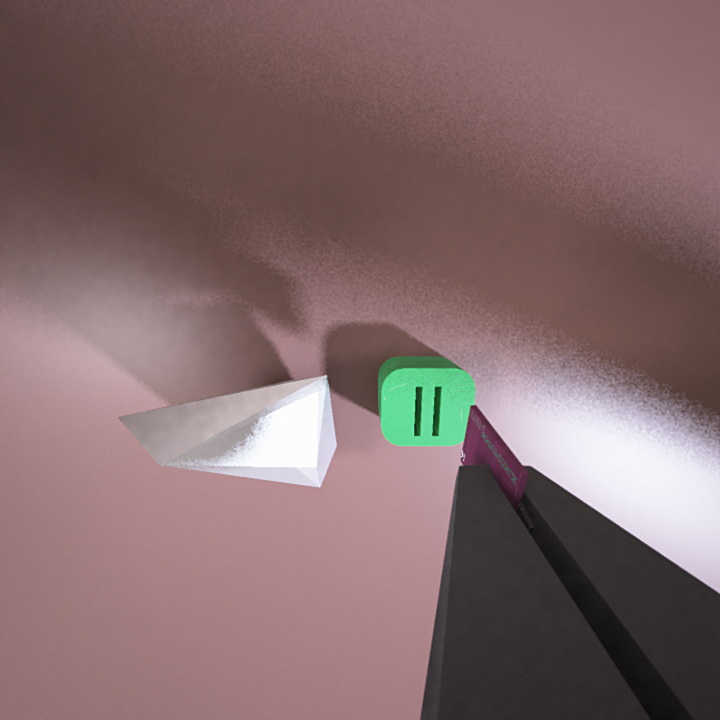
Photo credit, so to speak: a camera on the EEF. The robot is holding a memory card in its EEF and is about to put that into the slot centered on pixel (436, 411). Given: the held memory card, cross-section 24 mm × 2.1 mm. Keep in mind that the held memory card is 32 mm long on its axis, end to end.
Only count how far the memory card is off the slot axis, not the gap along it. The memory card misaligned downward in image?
No
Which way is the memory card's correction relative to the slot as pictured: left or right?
Left
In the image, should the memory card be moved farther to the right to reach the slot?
No
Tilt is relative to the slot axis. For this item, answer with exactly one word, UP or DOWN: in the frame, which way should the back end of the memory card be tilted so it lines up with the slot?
UP
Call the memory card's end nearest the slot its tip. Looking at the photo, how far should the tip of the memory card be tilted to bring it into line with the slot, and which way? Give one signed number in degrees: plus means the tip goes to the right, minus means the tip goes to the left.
4°
